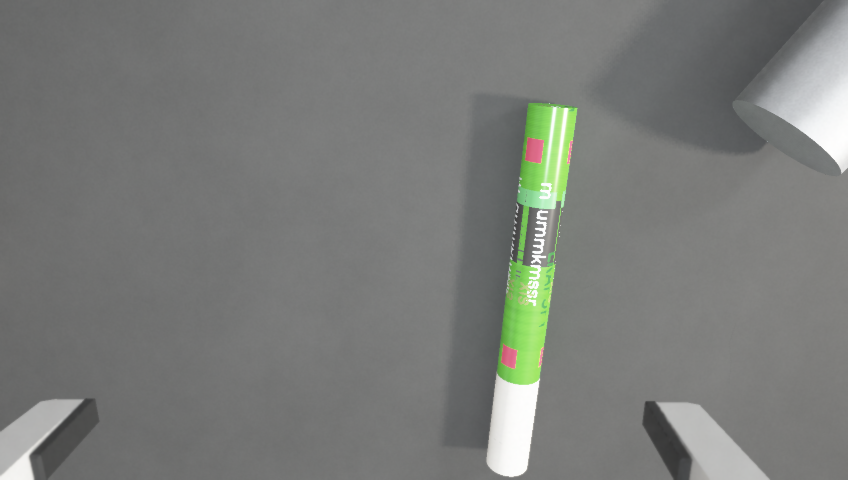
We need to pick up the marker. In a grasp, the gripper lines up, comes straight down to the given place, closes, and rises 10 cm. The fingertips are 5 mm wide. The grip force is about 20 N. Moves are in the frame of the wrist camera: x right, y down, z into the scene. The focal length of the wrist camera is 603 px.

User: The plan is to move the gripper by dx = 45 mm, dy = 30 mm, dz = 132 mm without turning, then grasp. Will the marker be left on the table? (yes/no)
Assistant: no

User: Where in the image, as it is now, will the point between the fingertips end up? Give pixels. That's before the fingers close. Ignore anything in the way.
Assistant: [516, 391]
